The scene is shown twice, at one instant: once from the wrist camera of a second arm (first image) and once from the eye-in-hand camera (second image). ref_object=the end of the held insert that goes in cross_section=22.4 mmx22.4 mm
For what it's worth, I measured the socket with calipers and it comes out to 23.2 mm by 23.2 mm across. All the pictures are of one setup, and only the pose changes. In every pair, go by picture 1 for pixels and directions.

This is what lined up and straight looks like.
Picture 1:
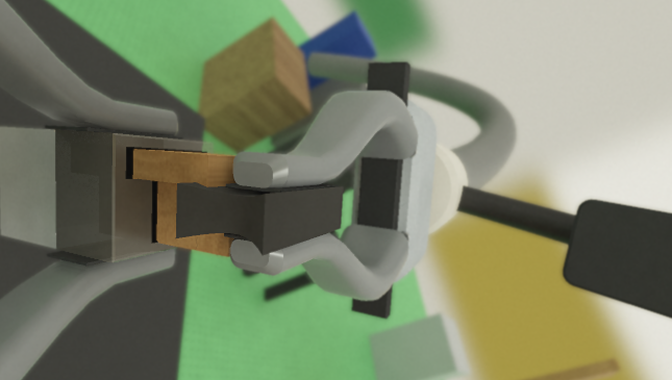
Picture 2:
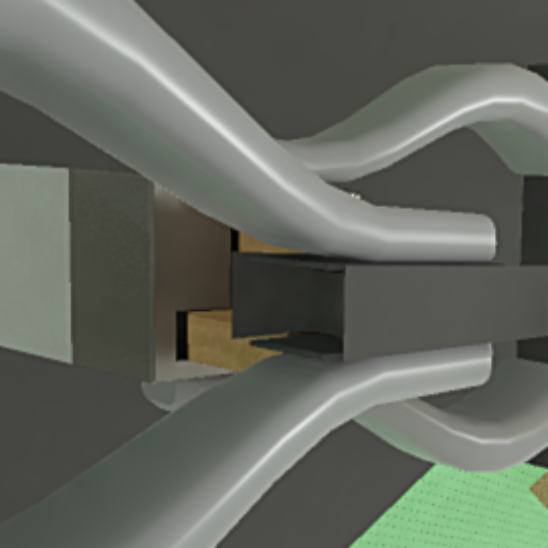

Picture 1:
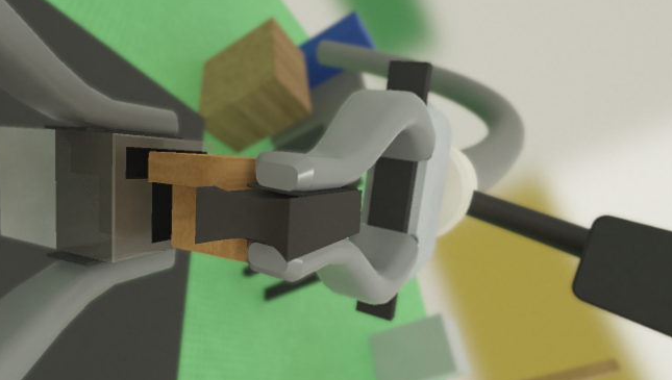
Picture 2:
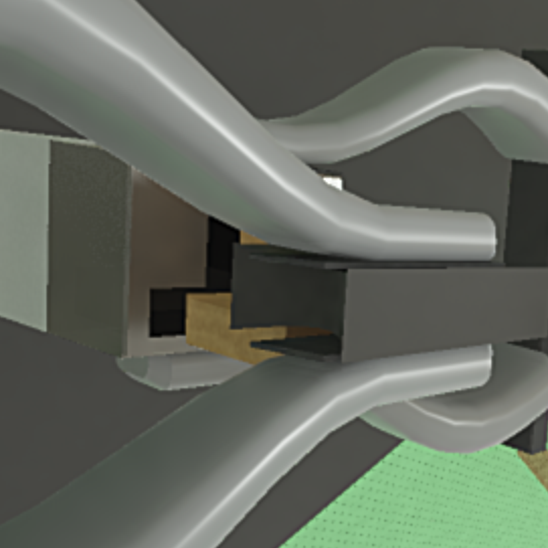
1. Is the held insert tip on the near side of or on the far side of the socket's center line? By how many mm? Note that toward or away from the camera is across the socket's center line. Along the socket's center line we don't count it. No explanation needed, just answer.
near side, 0.3 mm
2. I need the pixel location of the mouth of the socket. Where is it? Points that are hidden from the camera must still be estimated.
(170, 195)
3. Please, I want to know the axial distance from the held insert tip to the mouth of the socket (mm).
6.3 mm

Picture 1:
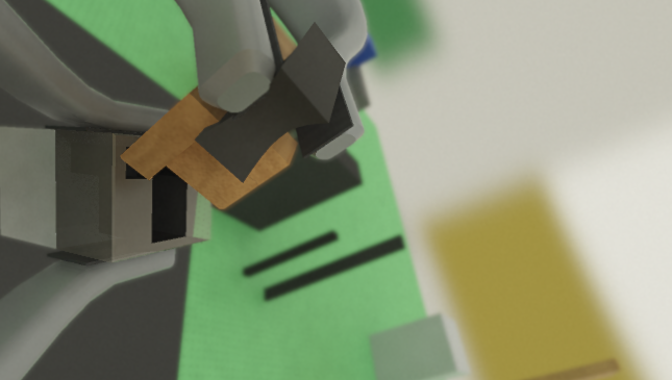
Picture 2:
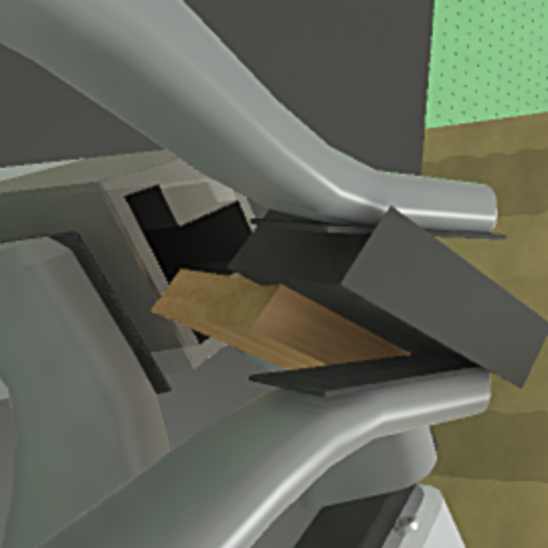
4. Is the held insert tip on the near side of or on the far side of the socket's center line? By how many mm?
near side, 5.2 mm
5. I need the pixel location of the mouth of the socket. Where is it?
(170, 195)
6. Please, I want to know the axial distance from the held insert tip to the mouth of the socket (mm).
11.0 mm
